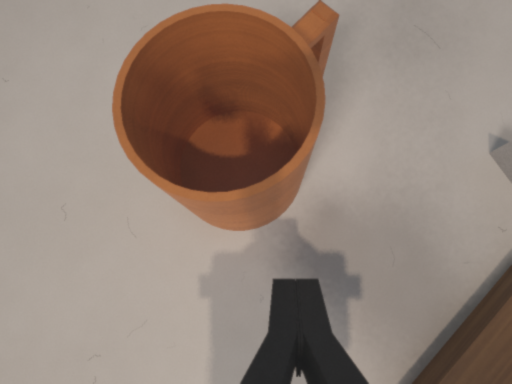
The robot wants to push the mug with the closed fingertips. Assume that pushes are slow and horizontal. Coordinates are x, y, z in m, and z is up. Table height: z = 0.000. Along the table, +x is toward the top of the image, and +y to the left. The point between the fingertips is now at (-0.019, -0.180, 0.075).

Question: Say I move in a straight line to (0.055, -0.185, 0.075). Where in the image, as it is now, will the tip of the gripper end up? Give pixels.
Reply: (301, 129)

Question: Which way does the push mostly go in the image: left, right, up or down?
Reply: up

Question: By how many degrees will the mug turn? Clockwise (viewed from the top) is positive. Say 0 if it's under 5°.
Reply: -26

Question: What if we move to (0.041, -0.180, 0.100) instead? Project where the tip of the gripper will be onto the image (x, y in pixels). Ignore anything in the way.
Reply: (295, 139)

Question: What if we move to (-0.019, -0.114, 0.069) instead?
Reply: (141, 294)

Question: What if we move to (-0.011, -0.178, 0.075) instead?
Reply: (287, 277)

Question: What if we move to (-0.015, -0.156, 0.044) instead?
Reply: (242, 283)
